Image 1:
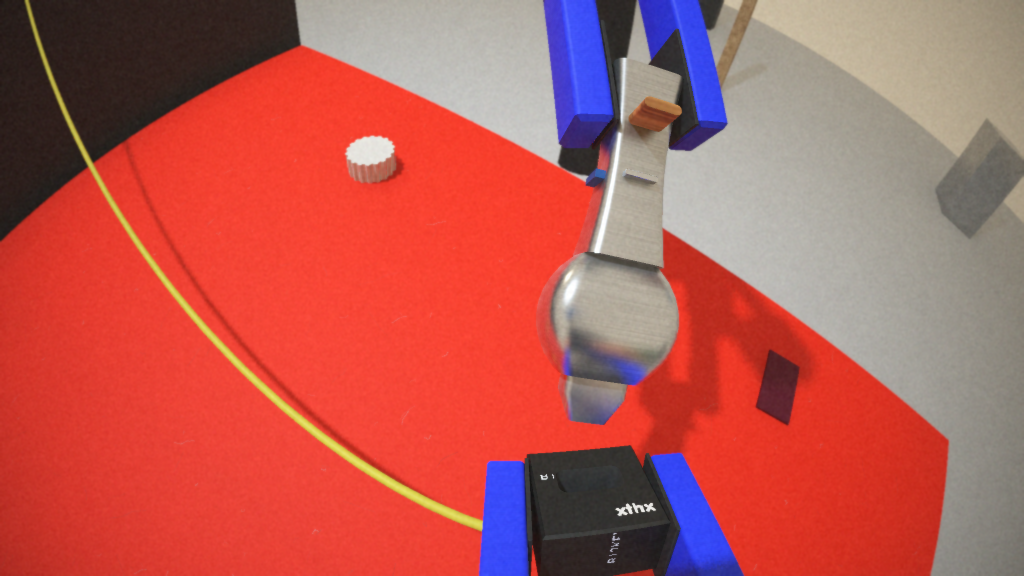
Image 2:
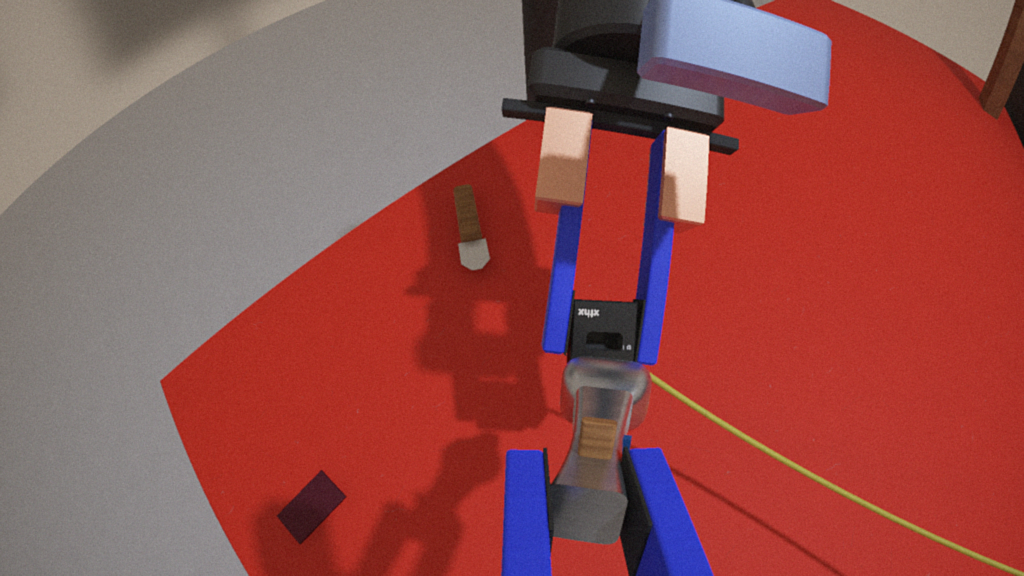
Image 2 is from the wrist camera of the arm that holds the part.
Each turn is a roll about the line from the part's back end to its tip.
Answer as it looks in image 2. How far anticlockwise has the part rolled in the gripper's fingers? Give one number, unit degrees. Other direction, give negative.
0
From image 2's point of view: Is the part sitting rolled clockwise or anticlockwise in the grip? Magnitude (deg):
0°
